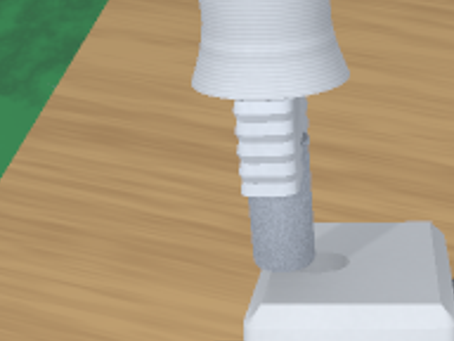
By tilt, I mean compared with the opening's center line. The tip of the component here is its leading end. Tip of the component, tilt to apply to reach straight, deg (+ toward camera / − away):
6°

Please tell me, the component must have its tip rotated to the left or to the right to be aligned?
To the left.

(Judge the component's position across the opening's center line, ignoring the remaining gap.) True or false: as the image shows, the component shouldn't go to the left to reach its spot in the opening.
True

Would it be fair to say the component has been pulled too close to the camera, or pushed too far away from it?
pulled

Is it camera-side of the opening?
Yes.

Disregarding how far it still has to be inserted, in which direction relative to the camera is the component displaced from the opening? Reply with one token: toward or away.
toward
